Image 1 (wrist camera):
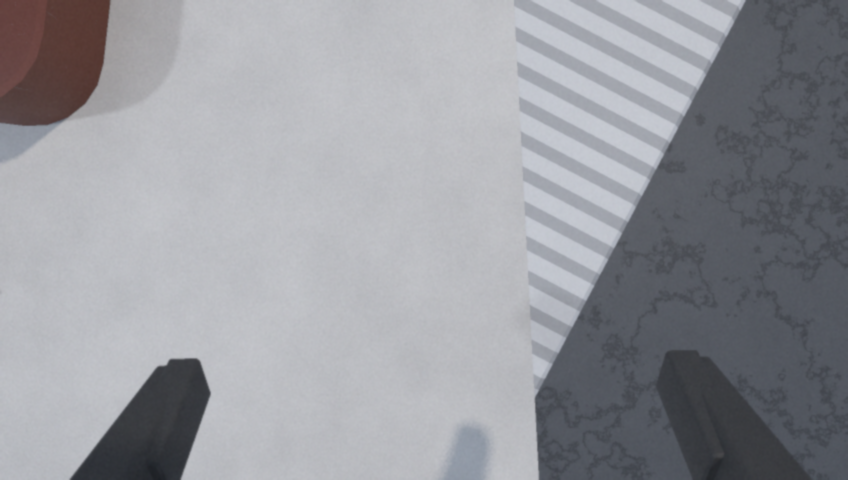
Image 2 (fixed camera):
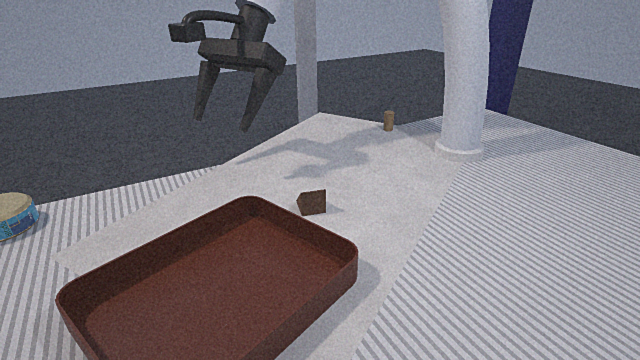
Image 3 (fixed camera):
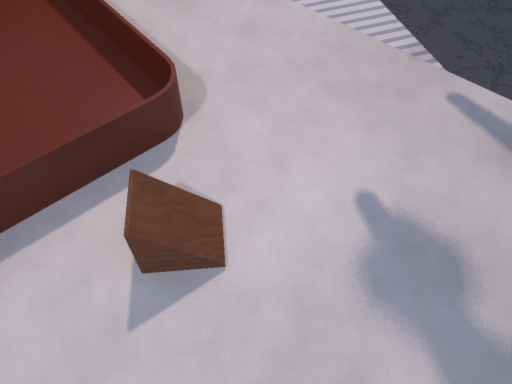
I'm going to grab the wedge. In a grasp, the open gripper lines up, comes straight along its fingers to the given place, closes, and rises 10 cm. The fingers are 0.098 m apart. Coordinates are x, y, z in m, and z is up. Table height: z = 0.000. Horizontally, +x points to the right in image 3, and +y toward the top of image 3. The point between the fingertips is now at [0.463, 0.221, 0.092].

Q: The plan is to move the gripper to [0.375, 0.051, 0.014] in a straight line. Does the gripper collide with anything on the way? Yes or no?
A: No
